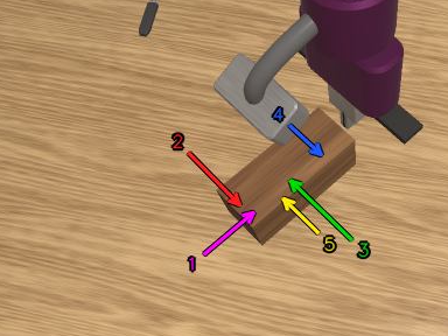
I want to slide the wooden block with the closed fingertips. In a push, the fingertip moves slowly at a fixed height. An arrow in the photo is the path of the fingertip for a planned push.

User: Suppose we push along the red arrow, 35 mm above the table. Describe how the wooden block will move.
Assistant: It slides, and turns counterclockwise by about 20° (seen from above).
